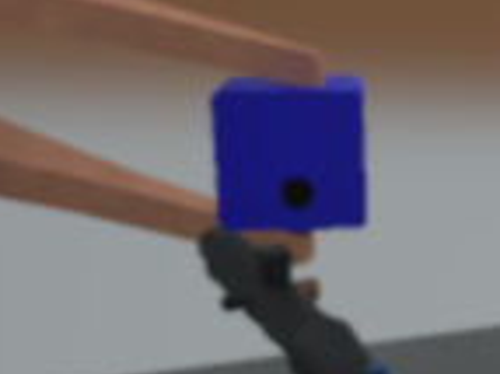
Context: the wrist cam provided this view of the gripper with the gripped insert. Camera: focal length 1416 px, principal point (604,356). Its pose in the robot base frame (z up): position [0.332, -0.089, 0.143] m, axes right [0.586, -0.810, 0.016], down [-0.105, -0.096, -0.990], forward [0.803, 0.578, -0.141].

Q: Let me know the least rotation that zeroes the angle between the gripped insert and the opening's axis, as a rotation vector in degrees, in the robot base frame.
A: [-7, 12, -27]
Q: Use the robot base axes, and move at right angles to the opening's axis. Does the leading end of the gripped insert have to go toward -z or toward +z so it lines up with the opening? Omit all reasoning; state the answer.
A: -z
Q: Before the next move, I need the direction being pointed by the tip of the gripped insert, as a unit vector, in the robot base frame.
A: [0.25, 0.91, 0.34]
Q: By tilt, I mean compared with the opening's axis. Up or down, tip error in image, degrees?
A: Up 14°
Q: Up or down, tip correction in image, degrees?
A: Down 14°
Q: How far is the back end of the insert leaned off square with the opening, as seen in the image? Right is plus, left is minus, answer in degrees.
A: 26°
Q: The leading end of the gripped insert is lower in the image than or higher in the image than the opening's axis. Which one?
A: higher
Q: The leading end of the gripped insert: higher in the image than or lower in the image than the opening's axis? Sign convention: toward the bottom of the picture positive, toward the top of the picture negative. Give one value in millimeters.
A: -2.7
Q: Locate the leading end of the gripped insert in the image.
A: (212,242)
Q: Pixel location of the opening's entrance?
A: (297,193)
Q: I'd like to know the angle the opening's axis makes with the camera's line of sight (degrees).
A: 10 degrees
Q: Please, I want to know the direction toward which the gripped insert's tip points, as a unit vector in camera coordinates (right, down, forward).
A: [-0.58, -0.45, 0.68]
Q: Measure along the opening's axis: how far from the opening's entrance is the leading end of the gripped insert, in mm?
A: Hard to tell from nearly end-on: roughly 52 to 81 mm. A side view would help.
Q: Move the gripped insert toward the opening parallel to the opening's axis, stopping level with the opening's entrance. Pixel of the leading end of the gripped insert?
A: (241,181)
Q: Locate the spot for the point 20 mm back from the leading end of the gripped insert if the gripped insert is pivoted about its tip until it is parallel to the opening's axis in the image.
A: (199,270)
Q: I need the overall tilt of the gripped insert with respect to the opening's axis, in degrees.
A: 30 degrees
